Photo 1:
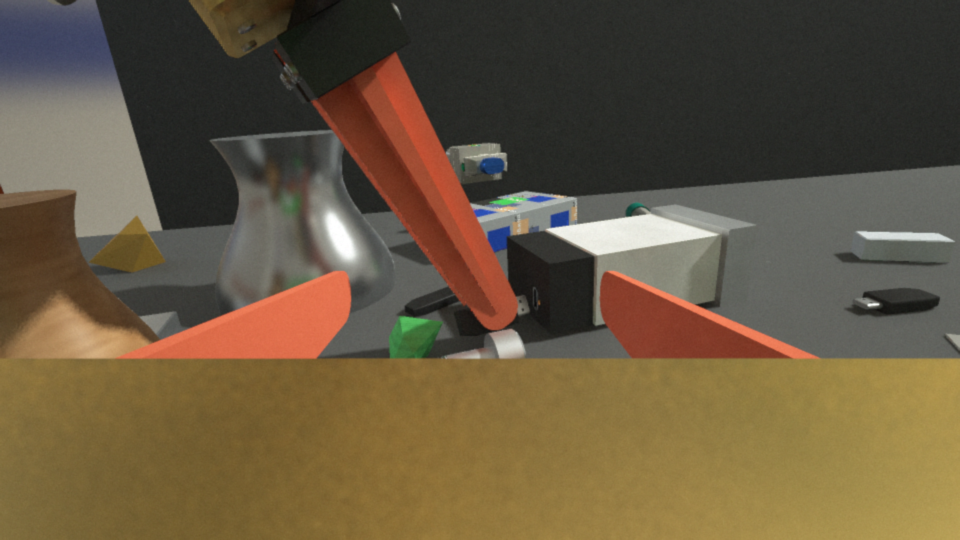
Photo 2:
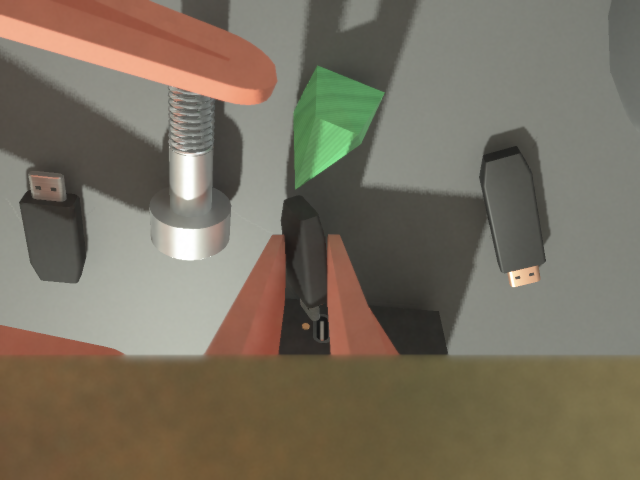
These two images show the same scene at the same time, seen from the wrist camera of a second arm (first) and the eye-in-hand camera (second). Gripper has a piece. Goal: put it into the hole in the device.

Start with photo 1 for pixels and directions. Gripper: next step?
Tilt the piece's tail end 5° toward the top of the picture and 9° further from the camera, pivoting on its tip. Roll it 26° clockwise, as seen from its tail end. Move the piece 1.6 mm toward the top of the picture and 3.5 mm further from the camera. Then guide it straight in.
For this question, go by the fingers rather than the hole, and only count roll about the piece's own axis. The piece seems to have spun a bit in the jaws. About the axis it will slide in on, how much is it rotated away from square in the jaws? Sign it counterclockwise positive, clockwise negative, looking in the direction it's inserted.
26°
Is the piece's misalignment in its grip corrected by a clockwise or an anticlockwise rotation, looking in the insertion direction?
Clockwise
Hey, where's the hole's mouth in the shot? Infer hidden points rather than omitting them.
(535, 298)
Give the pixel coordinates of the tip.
(526, 304)
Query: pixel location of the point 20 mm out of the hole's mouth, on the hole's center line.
(492, 306)
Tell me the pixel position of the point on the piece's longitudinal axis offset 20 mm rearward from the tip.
(486, 315)
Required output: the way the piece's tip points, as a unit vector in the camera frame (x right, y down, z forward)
[0.88, -0.21, 0.43]
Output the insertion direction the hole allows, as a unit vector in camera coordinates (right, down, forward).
[0.95, -0.15, 0.28]
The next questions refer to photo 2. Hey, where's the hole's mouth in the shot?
(322, 328)
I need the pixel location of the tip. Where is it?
(310, 311)
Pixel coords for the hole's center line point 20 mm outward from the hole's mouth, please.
(331, 270)
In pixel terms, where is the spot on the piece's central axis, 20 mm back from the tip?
(304, 250)
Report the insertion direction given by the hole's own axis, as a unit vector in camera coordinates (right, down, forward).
[-0.11, 0.80, 0.59]
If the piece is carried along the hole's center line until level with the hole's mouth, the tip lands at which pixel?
(307, 327)
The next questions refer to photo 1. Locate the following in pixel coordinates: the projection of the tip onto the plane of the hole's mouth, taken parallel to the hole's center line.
(539, 301)
